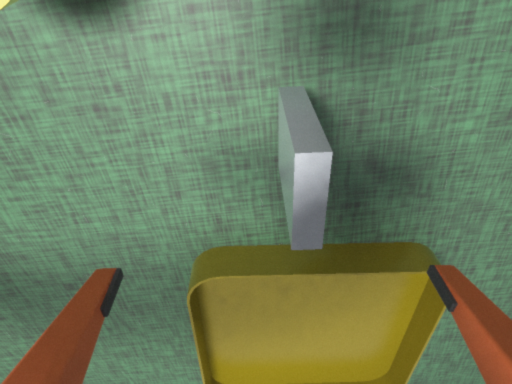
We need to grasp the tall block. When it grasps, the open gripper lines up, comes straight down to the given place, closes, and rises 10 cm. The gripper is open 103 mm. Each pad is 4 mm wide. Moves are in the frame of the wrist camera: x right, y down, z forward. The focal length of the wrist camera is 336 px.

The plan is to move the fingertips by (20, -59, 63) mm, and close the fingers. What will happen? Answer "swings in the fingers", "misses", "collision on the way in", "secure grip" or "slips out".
secure grip

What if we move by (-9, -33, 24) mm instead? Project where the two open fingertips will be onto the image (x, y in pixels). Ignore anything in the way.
(124, 175) and (375, 175)

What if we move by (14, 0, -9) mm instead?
(157, 278) and (487, 274)

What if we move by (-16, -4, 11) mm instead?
(91, 253) and (369, 251)

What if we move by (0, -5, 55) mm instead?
(166, 236) and (372, 234)

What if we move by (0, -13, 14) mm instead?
(137, 228) and (408, 226)

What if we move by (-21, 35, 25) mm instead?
(96, 342) and (346, 338)

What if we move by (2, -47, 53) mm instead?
(170, 150) and (378, 149)

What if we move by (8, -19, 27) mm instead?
(167, 209) and (412, 207)
